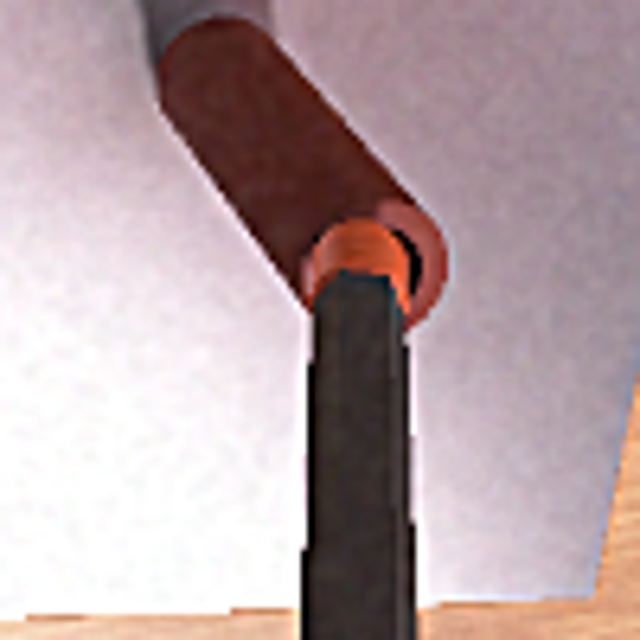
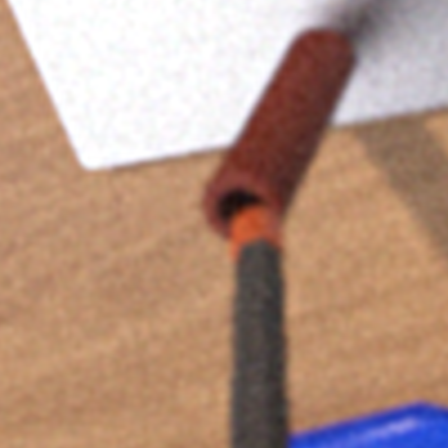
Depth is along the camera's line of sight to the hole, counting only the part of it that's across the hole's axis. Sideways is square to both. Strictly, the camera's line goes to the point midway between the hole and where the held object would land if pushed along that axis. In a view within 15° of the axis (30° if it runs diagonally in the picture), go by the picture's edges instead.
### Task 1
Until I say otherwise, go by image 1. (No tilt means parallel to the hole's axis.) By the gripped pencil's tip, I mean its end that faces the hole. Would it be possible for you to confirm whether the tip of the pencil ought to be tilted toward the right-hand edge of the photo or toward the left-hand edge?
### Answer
It ought to be tilted toward the left-hand edge.
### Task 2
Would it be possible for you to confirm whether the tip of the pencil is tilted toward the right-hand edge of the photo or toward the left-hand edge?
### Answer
It is tilted toward the right-hand edge.
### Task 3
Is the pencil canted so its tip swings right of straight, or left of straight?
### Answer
Right
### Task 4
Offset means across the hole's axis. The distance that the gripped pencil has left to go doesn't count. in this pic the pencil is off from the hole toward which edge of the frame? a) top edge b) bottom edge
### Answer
a
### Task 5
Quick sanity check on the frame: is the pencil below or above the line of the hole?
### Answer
Above
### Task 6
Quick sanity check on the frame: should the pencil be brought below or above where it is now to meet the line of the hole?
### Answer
Below
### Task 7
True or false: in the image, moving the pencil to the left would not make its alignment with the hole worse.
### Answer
False
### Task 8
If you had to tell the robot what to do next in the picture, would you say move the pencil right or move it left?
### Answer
I'd say move it right.
